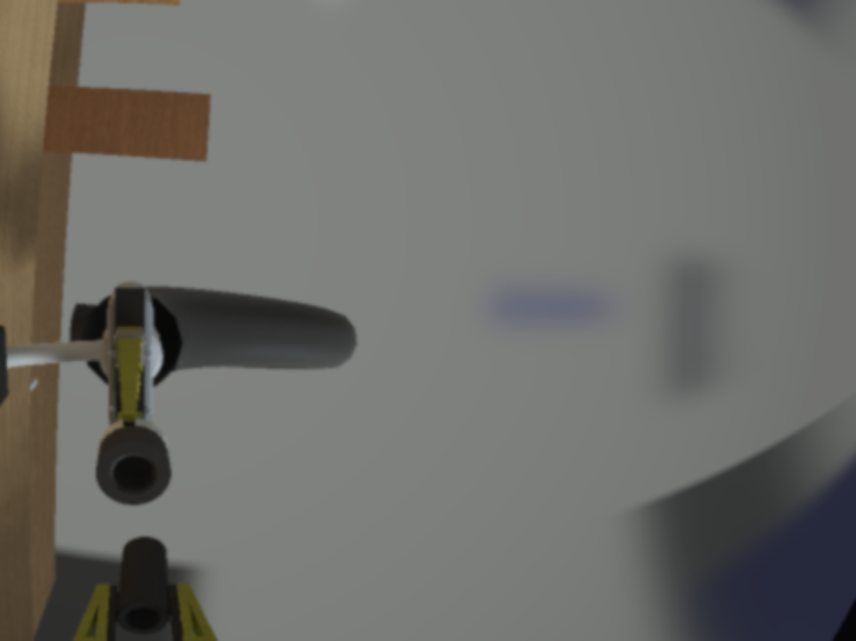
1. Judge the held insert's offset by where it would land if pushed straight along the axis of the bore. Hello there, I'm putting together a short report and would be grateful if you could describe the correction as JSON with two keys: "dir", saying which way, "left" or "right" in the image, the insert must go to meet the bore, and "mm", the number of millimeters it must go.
{"dir": "left", "mm": 3}
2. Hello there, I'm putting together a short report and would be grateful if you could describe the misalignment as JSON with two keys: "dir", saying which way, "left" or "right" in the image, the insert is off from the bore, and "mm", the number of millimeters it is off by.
{"dir": "right", "mm": 3}
